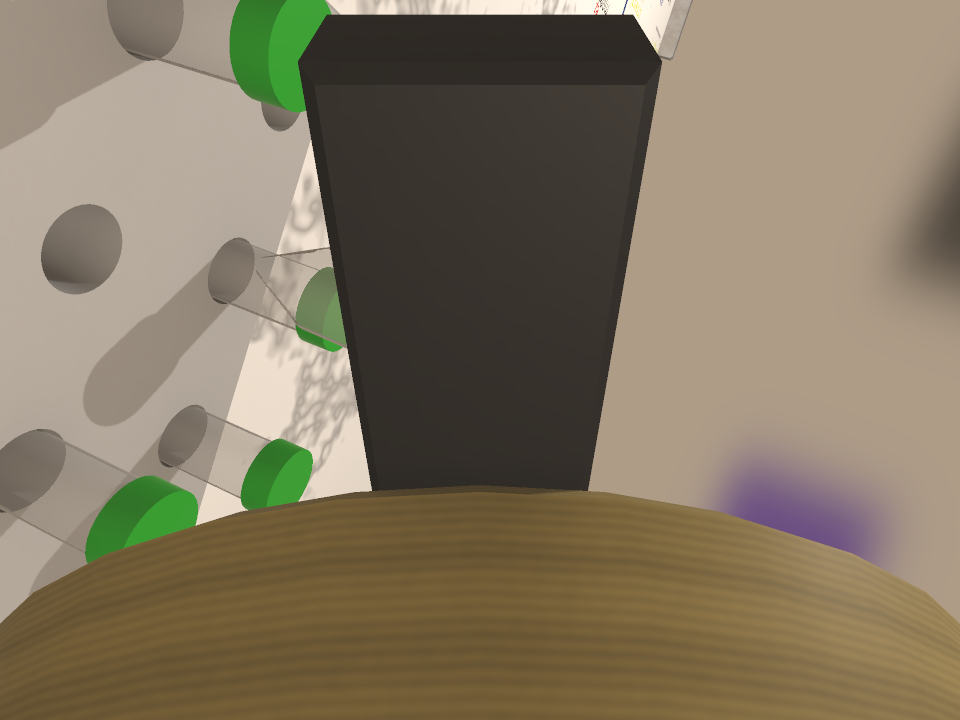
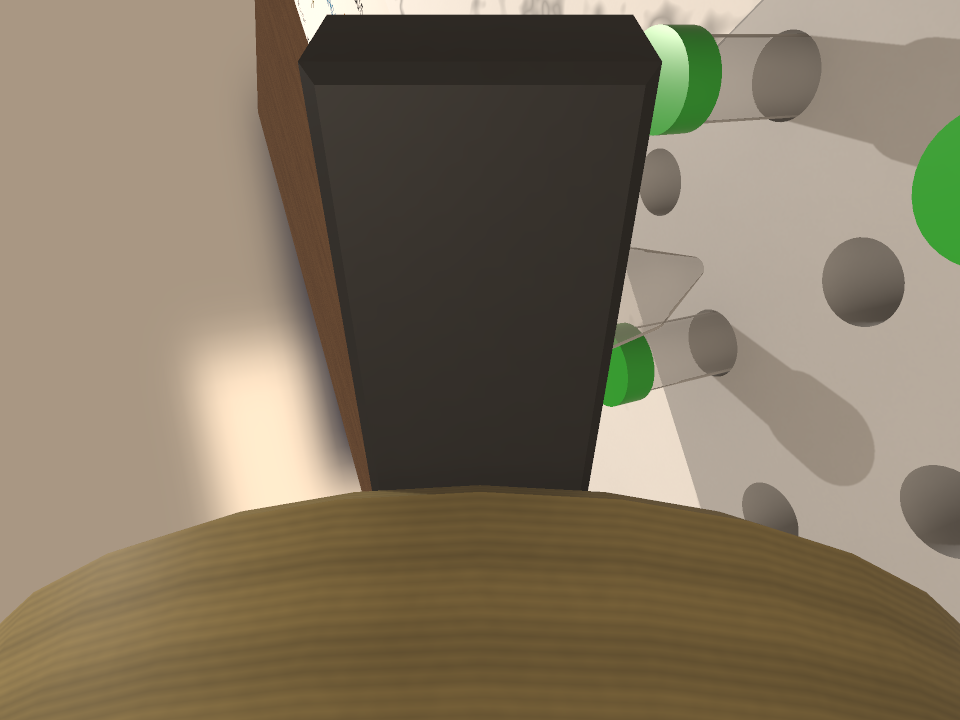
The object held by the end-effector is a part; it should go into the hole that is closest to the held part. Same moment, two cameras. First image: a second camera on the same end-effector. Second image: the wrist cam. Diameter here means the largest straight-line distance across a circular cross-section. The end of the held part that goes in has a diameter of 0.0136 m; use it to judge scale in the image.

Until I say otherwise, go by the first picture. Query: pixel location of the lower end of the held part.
(263, 266)
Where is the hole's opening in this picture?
(84, 250)
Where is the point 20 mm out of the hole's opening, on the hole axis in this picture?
(185, 290)
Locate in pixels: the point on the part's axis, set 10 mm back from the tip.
(310, 285)
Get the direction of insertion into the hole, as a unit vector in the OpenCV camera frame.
[-0.91, -0.35, 0.23]
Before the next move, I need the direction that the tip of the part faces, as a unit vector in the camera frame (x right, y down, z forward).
[-0.85, -0.35, 0.39]
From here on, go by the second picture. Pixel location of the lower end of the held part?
(696, 266)
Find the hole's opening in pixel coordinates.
(860, 282)
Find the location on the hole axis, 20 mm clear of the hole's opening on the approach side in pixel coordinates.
(771, 300)
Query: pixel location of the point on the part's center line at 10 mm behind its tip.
(649, 285)
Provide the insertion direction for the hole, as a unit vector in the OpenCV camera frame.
[0.91, -0.18, 0.37]
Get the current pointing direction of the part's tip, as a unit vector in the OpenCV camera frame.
[0.85, -0.35, 0.39]
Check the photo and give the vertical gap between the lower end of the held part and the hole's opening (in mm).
26 mm
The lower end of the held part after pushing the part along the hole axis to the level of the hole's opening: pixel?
(811, 247)
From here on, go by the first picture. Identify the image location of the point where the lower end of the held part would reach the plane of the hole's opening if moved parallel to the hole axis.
(138, 219)
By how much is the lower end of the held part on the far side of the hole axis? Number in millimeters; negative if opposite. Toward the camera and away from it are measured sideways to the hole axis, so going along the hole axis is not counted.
8
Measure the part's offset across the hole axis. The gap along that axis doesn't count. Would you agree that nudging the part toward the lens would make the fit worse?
No
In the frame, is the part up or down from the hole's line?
It's up from the line in the frame.
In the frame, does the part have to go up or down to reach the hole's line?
It has to go down in the frame.
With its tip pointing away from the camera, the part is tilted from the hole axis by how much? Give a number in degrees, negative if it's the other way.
10
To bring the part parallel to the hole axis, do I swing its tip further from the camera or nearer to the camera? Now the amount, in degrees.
nearer, 10°
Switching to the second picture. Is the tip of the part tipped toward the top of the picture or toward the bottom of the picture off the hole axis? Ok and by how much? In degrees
up, 10°
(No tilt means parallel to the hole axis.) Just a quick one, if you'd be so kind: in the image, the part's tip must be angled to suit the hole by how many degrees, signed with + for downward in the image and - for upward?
+10°
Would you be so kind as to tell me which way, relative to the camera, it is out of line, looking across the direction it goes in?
Away from the camera
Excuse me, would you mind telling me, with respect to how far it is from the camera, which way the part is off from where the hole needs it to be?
Too far from the camera
